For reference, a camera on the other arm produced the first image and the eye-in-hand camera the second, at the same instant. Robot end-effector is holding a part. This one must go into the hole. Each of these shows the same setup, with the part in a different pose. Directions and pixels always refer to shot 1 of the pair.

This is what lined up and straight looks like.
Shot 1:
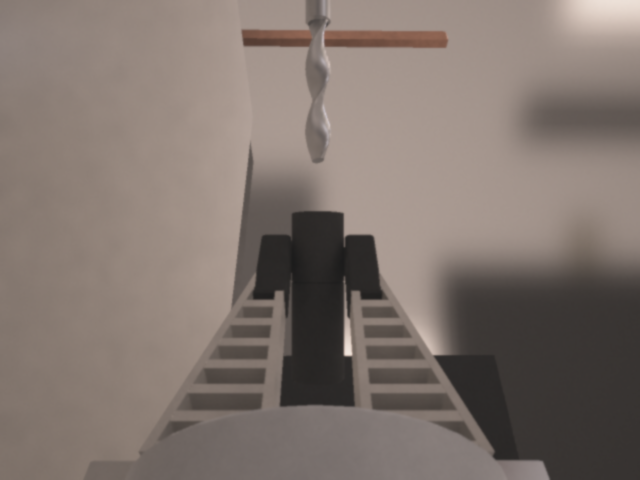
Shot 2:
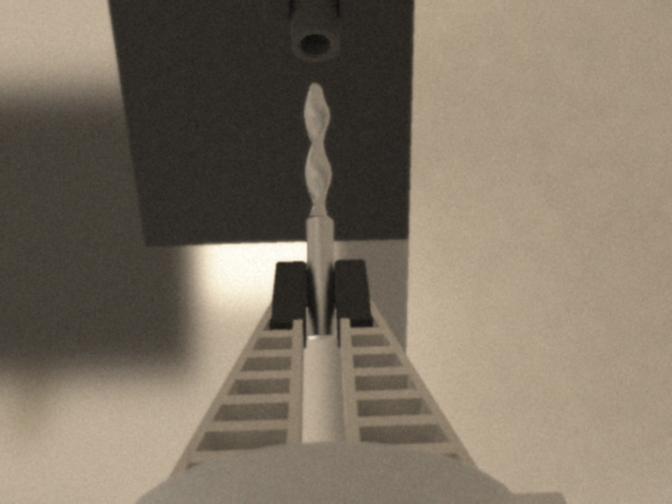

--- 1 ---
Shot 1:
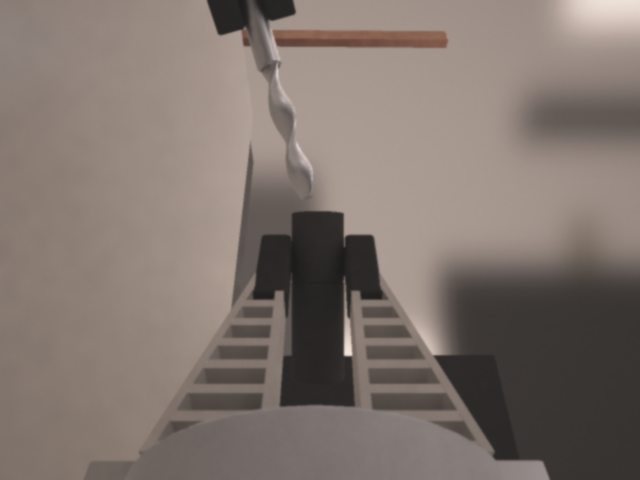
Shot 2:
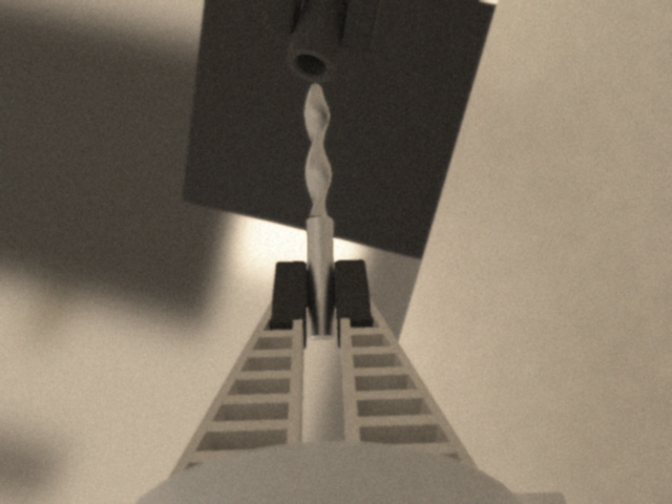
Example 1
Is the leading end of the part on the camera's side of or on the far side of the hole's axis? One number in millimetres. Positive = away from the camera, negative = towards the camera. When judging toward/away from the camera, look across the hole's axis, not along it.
4

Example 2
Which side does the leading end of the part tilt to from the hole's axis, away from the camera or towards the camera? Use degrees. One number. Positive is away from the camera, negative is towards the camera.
1
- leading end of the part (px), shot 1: [307, 198]
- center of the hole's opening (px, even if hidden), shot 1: [317, 213]
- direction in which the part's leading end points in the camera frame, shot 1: [0.28, 0.96, -0.03]
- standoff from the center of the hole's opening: 6 mm

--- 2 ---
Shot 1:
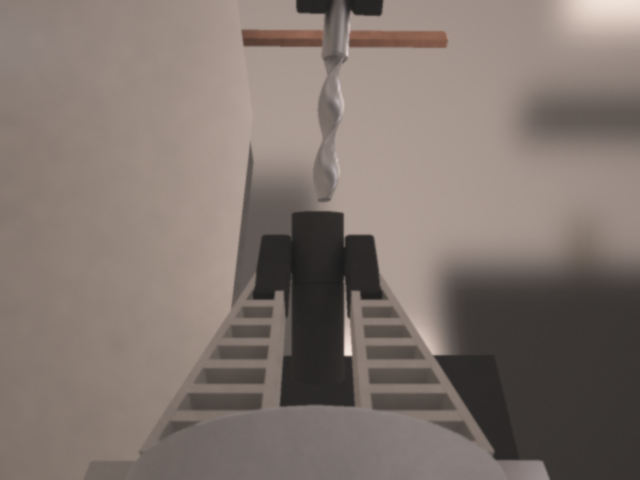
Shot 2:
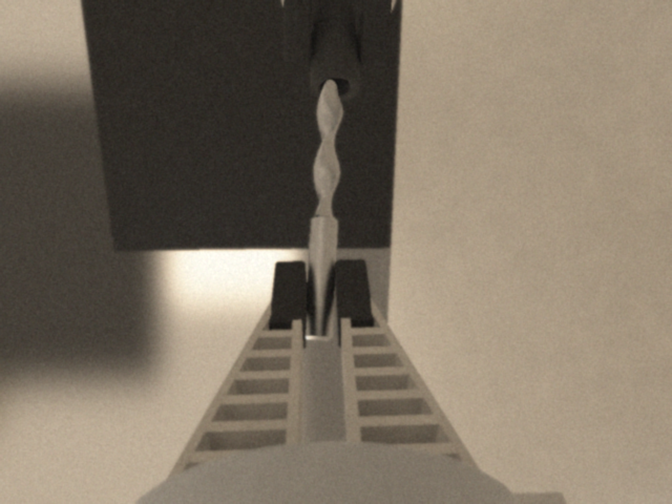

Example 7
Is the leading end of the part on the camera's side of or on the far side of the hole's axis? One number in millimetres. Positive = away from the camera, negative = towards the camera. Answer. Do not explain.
-6

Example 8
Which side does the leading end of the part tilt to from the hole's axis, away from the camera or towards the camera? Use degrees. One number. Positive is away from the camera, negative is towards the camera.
-3
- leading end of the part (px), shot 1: [324, 200]
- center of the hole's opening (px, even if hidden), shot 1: [317, 213]
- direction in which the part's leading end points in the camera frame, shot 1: [-0.07, 0.99, -0.10]
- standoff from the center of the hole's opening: 4 mm
